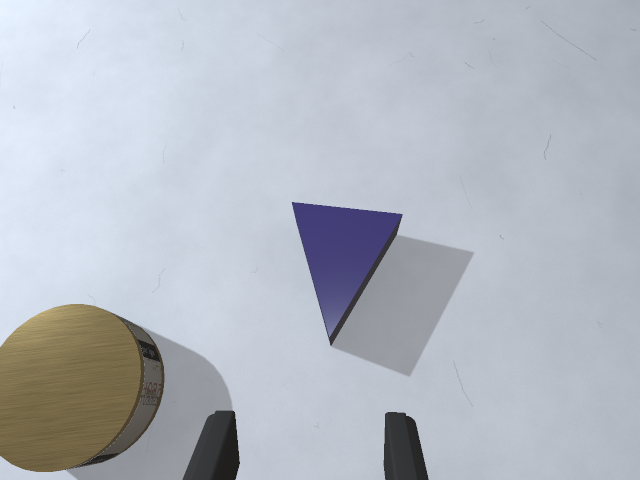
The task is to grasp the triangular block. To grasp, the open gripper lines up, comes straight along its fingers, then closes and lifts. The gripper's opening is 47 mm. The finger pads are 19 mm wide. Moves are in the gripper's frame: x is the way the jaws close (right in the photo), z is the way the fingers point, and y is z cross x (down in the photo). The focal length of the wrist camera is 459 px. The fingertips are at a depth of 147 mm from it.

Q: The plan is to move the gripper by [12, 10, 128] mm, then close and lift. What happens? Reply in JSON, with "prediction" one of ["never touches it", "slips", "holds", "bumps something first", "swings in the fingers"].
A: {"prediction": "holds"}

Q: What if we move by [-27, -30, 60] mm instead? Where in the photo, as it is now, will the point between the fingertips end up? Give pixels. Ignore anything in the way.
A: [254, 277]

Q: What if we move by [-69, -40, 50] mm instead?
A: [143, 265]

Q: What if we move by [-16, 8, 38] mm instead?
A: [276, 386]

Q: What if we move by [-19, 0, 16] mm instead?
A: [259, 404]

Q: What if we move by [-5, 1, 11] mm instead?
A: [297, 417]

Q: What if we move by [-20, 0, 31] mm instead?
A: [264, 379]

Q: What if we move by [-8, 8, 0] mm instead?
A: [286, 457]

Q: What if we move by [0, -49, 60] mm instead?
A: [316, 234]
